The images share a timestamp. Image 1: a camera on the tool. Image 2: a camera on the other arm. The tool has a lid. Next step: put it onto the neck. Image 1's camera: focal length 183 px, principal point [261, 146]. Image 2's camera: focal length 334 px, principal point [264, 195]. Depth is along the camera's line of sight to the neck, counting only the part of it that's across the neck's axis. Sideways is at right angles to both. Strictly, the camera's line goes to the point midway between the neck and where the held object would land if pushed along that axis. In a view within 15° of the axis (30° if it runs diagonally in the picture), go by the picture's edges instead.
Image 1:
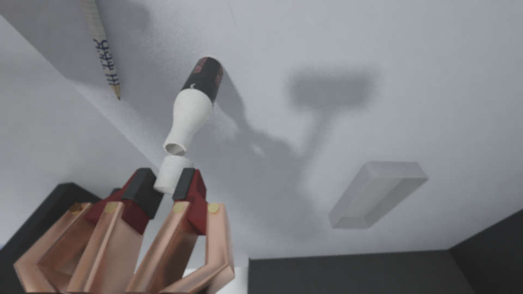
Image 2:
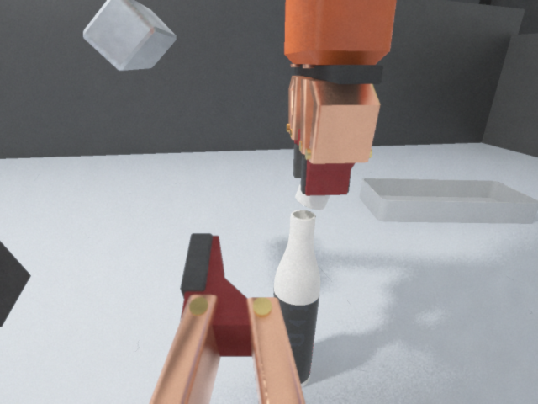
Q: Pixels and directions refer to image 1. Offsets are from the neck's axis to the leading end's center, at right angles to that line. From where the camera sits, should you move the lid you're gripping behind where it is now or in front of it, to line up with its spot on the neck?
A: In front
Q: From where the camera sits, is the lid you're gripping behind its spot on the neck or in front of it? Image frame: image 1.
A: Behind
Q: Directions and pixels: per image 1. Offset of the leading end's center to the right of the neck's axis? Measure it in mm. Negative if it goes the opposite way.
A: 5
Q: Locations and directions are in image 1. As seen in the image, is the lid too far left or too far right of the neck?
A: Too far right
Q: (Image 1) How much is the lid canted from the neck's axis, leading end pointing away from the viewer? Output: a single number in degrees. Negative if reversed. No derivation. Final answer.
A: -15
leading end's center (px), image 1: [180, 161]
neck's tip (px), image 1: [175, 149]
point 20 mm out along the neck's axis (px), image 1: [162, 177]
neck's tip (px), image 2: [303, 214]
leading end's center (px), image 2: [310, 201]
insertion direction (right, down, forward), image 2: [-0.04, 0.93, 0.37]
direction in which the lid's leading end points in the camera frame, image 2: [-0.29, 0.86, 0.43]
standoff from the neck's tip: 6 mm
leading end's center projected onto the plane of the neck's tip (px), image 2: [309, 211]
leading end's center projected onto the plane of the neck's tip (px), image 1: [183, 154]
